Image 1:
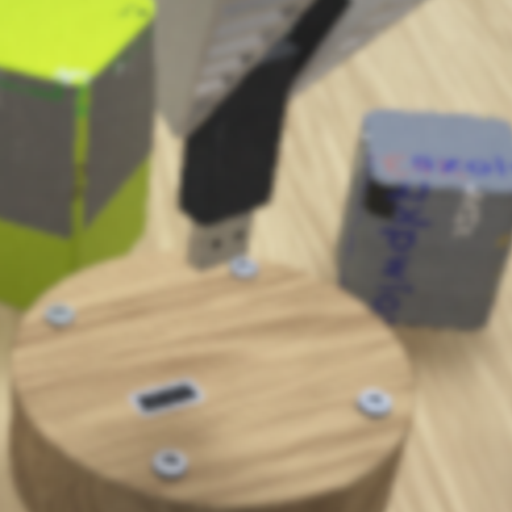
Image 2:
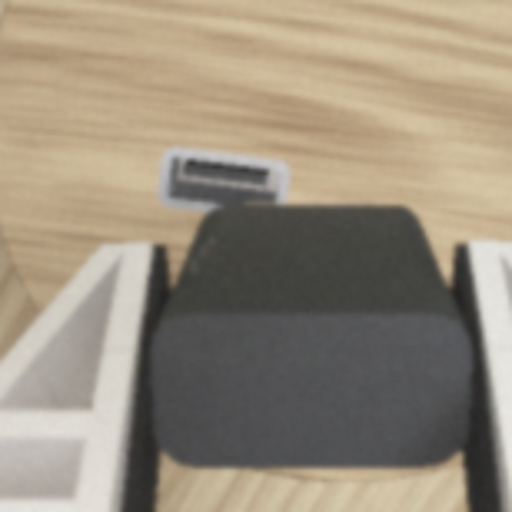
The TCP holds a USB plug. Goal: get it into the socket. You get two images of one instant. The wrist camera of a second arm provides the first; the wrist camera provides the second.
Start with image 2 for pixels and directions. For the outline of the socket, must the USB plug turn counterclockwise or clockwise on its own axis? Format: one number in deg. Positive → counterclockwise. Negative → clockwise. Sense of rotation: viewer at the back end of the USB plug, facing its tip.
-8
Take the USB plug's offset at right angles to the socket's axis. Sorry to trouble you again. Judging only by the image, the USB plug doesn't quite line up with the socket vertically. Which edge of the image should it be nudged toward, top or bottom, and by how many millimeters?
Bottom, 2 mm
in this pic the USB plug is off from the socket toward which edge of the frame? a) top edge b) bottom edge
a
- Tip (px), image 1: [216, 259]
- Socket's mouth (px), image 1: [167, 397]
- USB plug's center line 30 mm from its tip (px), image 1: [235, 118]
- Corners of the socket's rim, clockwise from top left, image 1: [134, 397], [188, 382], [199, 397], [145, 412]
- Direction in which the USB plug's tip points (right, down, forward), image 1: [0.02, 0.76, 0.65]
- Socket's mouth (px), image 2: [223, 183]
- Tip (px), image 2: [310, 227]
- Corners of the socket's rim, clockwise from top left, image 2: [171, 156], [280, 170], [275, 211], [167, 197]
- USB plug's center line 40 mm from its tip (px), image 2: [311, 378]
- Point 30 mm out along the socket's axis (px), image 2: [201, 245]
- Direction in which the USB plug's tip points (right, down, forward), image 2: [0.02, -0.35, 0.94]
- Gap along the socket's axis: 29 mm
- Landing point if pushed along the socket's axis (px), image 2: [309, 170]
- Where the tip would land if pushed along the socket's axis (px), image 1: [200, 377]
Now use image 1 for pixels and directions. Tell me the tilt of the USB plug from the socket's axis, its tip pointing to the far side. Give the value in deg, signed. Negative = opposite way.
0
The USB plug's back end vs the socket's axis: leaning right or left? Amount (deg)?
0°
